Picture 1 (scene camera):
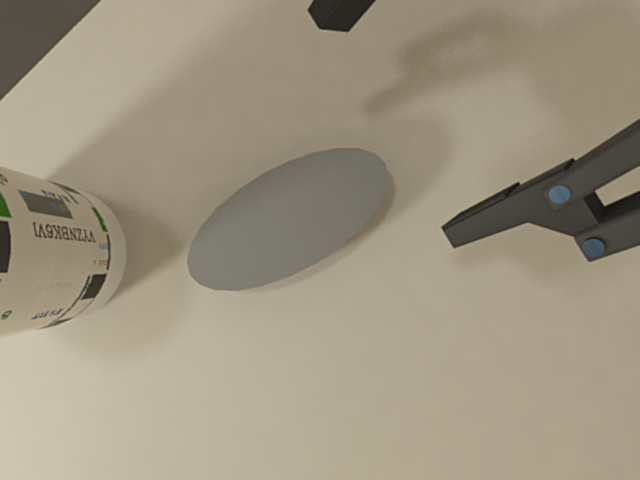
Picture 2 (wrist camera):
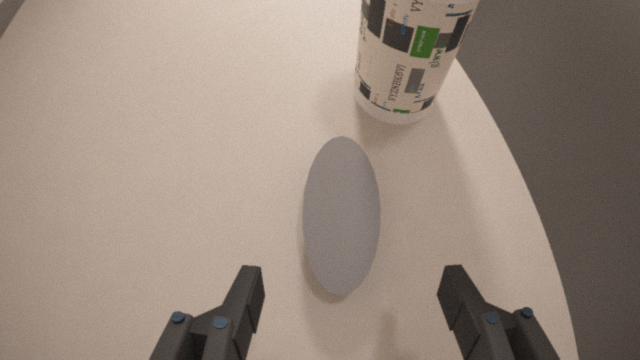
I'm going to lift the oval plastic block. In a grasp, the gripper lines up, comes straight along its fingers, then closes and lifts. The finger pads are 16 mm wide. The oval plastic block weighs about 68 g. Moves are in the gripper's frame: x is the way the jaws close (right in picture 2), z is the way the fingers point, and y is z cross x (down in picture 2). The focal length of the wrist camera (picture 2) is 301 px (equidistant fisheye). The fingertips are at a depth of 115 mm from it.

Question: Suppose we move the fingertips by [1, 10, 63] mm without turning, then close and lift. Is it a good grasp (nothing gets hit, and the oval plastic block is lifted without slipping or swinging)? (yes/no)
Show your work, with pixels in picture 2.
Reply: Open fingertips: [286, 223] and [408, 223]
Their height above the table: 18 mm
Way in: clear.
The fingers overlap it by 13 mm from their tips.
Width at the pads: 45 mm
Once gripped, the pads press on it about 5° from head-on.
Weight: about 68 g
Center of mass: [341, 214]
The pads can hold that.
Answer: yes

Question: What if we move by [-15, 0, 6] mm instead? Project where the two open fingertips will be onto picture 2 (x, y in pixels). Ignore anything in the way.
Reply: [232, 269] and [403, 273]

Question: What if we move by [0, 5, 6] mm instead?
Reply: [267, 281] and [434, 280]

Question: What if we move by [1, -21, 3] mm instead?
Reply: [260, 235] and [449, 235]

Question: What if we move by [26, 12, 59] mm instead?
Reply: [328, 231] and [446, 229]
